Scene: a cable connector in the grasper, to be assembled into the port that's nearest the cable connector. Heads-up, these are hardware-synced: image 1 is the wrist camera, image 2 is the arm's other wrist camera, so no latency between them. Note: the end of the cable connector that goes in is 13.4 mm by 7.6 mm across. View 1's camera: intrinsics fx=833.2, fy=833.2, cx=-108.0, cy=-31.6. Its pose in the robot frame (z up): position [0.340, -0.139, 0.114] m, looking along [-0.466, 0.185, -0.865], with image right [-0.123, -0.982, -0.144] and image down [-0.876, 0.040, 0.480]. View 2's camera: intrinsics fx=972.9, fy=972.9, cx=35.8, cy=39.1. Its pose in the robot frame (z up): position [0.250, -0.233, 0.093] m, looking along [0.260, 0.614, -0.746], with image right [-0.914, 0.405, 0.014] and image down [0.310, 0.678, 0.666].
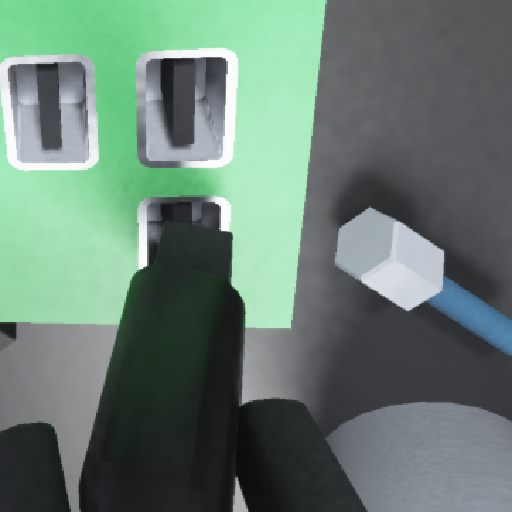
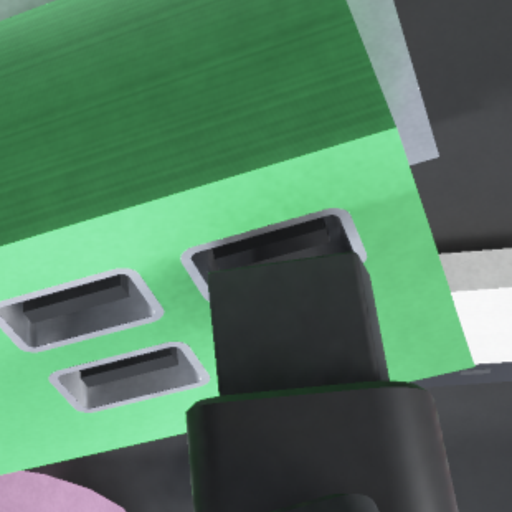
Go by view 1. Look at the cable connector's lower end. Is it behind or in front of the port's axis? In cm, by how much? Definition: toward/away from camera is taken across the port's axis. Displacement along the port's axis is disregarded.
0.13 cm behind

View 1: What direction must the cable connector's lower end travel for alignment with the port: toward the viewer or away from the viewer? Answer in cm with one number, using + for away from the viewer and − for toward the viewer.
-0.13

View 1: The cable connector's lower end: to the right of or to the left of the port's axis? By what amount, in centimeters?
0.10 cm right

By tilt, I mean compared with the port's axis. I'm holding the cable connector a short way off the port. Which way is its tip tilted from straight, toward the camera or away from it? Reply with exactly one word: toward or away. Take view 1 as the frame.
away

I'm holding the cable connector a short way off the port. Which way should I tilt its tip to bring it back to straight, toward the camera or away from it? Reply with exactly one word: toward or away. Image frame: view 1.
toward

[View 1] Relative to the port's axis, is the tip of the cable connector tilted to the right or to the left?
Right

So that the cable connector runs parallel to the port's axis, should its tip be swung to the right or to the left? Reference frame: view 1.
Left
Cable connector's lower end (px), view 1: (196, 271)
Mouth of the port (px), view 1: (182, 246)
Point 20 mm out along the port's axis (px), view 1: (214, 401)
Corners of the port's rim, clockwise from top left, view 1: (146, 202), (221, 202), (217, 287), (147, 286)
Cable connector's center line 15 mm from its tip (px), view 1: (181, 369)
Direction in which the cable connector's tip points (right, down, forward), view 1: [0.41, -0.36, 0.84]
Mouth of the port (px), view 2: (273, 257)
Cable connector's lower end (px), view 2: (288, 272)
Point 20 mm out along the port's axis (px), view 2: (323, 469)
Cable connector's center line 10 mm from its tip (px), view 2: (304, 387)
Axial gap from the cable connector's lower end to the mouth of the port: 0.28 cm
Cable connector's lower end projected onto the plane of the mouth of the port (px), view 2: (282, 247)
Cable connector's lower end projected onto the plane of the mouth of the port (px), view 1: (192, 253)
